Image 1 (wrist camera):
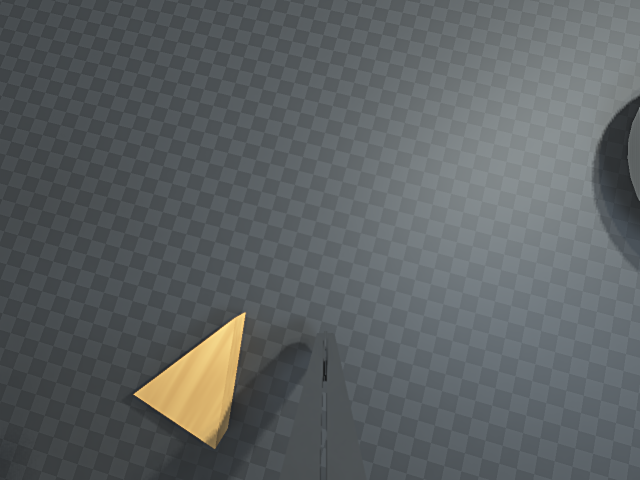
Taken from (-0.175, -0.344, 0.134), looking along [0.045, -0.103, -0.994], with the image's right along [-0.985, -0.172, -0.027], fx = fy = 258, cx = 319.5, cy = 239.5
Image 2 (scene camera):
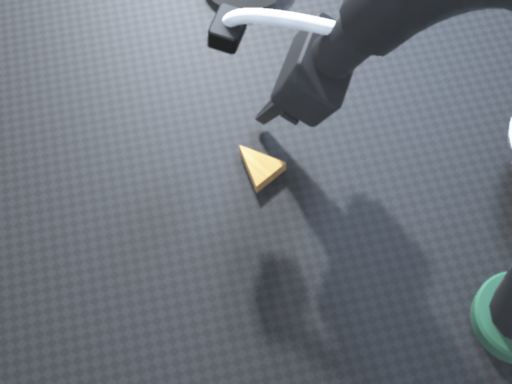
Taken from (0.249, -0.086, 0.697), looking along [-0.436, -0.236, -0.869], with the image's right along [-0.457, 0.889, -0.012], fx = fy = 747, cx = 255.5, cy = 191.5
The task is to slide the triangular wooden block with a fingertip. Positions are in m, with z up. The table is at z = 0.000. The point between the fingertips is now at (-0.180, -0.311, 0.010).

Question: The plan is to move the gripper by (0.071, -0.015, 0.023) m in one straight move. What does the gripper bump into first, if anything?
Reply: Nothing
